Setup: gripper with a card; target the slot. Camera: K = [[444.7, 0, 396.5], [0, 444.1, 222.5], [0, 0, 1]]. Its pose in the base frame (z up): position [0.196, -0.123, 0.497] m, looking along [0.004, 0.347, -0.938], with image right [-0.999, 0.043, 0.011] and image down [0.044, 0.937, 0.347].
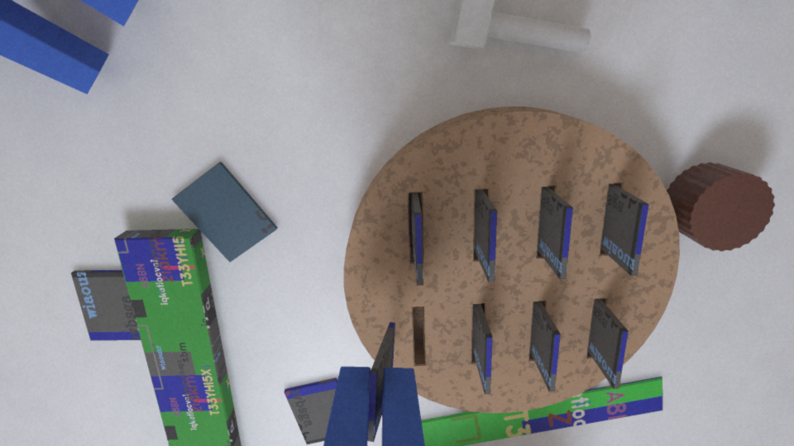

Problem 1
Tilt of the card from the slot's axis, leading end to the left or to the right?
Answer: right
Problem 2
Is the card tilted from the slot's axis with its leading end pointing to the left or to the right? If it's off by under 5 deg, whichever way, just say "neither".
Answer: right
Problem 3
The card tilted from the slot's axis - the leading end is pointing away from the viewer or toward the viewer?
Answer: away
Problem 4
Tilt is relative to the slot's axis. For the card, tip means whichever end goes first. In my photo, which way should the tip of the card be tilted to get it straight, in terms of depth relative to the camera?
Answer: Toward the camera
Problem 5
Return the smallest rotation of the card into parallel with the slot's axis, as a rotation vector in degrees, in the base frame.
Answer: [-6, -10, 0]
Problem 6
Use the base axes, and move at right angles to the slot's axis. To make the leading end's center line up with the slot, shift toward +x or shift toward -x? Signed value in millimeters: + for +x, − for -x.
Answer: -10.8
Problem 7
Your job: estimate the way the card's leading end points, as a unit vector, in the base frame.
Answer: [-0.17, 0.11, -0.98]
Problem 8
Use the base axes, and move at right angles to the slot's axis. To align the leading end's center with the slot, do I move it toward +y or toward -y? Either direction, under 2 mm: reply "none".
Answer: none
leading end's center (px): (391, 351)
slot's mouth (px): (419, 336)
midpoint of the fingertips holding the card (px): (376, 385)
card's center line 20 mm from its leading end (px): (380, 384)
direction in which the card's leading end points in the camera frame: [0.17, -0.25, 0.96]
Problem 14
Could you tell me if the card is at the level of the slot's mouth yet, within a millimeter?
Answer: no
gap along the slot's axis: 9.3 mm
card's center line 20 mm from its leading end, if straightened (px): (391, 390)
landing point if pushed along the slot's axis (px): (391, 336)
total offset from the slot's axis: 10.9 mm
